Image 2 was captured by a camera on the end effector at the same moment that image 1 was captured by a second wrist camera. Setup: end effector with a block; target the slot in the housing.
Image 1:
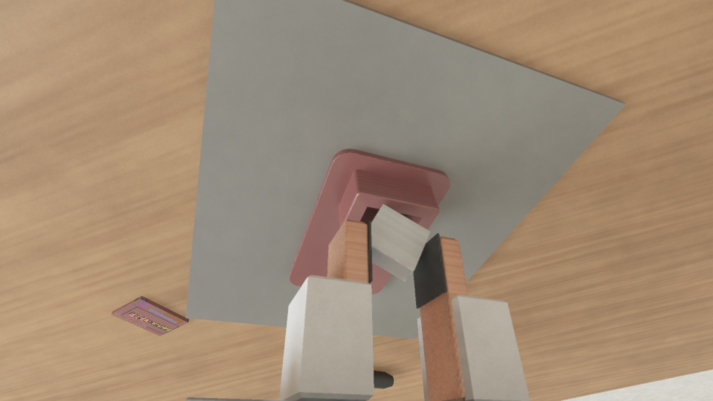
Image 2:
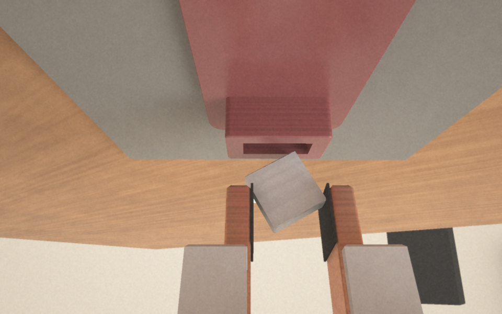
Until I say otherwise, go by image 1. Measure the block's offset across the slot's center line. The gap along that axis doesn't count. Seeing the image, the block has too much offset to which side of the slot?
The right

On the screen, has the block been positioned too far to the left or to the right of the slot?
It has been positioned too far to the right.

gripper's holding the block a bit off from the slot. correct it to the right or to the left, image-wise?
to the left

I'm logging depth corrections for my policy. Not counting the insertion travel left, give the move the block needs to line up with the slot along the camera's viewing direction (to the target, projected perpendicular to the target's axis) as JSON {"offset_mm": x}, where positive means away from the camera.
{"offset_mm": 3.1}

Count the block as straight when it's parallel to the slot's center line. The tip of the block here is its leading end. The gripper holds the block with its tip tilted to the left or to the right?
The tip is tilted to the right.

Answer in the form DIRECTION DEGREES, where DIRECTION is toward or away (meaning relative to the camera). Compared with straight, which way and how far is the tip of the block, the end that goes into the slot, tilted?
away 11

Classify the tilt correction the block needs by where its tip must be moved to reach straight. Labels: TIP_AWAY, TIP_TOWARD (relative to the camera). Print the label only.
TIP_TOWARD

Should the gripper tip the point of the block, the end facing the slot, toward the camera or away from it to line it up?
Toward the camera
